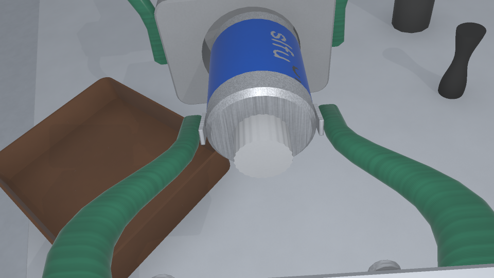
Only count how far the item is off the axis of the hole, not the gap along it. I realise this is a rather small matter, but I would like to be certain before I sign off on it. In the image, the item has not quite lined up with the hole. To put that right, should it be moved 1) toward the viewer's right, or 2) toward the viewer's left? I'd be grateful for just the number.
2
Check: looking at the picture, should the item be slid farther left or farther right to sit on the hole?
Farther left
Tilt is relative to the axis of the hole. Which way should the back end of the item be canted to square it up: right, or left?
It should be canted right.
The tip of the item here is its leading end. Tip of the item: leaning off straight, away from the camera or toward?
Toward
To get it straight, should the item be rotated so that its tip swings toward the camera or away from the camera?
Away from the camera
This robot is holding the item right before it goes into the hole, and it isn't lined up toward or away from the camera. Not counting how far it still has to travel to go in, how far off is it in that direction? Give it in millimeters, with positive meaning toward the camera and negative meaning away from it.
+2.6 mm
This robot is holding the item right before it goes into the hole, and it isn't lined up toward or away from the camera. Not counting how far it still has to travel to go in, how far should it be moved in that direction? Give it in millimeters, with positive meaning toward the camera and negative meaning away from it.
-2.6 mm
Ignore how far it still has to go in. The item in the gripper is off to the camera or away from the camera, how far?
To the camera, 2.6 mm.
